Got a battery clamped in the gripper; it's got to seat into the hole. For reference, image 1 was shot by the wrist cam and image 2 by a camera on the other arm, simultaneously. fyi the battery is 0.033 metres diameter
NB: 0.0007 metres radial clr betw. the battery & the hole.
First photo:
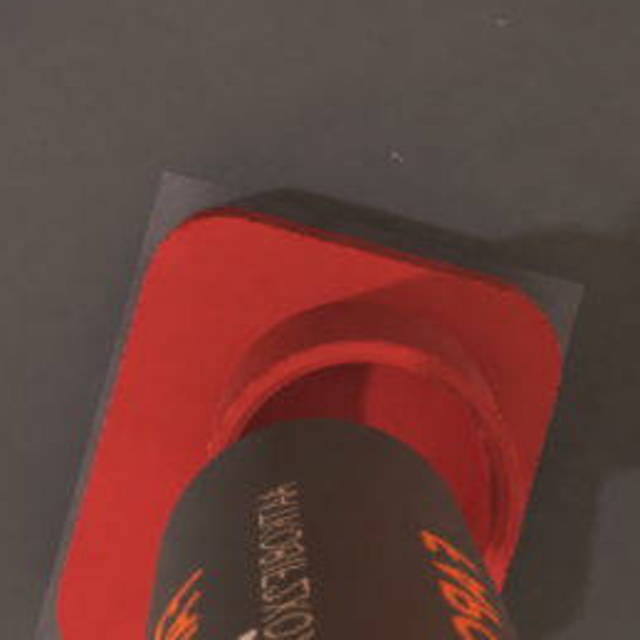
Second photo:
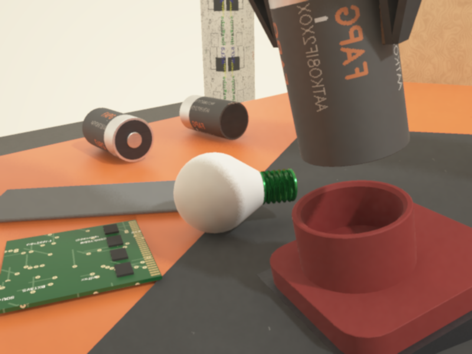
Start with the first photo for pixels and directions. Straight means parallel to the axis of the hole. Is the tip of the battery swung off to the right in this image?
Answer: No.
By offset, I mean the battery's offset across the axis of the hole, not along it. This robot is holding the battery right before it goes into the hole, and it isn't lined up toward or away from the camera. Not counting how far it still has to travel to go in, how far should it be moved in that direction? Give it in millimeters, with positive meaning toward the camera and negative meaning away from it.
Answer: -2.3 mm
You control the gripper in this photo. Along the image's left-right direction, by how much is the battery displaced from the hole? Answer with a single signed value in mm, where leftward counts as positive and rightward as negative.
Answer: +5.7 mm
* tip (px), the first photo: (315, 573)
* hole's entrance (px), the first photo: (361, 501)
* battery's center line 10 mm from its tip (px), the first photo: (322, 621)
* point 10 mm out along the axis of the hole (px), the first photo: (365, 536)
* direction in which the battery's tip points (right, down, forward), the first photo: [-0.09, -0.03, 1.00]
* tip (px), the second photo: (353, 146)
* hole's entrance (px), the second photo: (350, 205)
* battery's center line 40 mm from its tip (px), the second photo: (331, 14)
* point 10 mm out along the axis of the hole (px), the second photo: (346, 179)
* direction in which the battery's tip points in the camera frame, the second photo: [0.24, 0.91, 0.33]
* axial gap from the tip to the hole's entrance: 23.2 mm
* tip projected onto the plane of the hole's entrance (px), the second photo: (361, 212)
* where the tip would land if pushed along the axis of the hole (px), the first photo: (314, 486)
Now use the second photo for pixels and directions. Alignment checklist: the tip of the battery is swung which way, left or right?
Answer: right
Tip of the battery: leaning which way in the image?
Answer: Right
